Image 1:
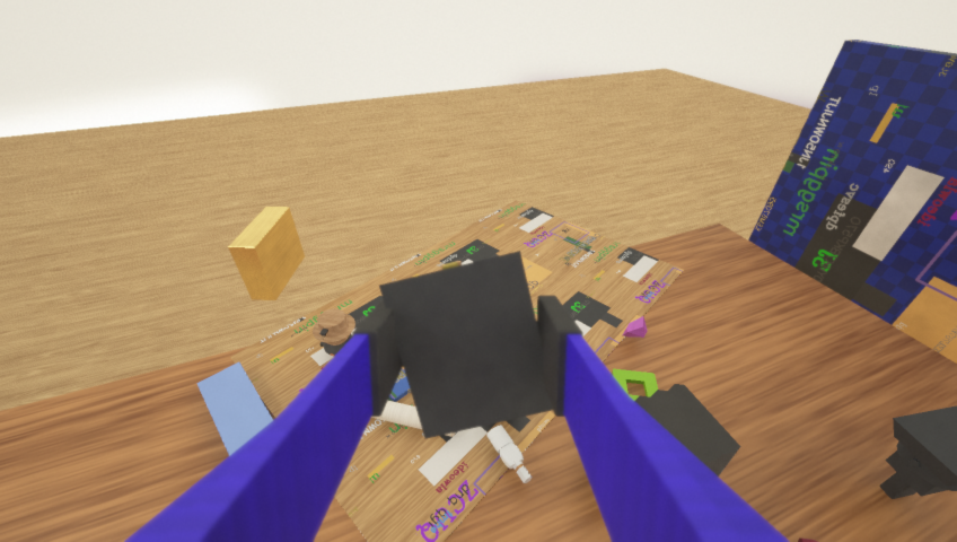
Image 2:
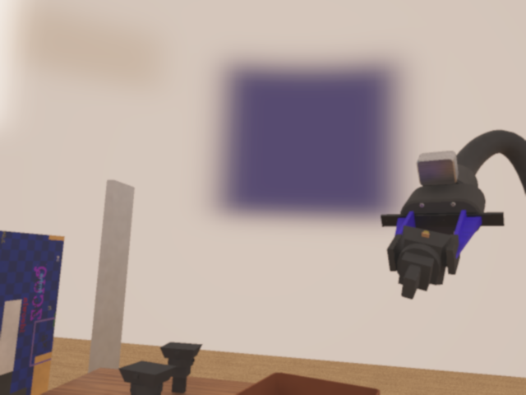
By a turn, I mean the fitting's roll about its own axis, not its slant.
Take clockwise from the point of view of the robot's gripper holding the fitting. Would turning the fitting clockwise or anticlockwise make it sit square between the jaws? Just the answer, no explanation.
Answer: clockwise
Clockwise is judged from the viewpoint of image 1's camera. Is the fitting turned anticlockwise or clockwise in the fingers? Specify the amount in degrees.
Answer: anticlockwise, 13.9 degrees
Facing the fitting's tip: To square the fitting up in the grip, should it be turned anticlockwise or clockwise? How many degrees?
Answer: anticlockwise, 13.9 degrees
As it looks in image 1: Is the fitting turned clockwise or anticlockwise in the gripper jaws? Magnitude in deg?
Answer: anticlockwise, 13.9 degrees
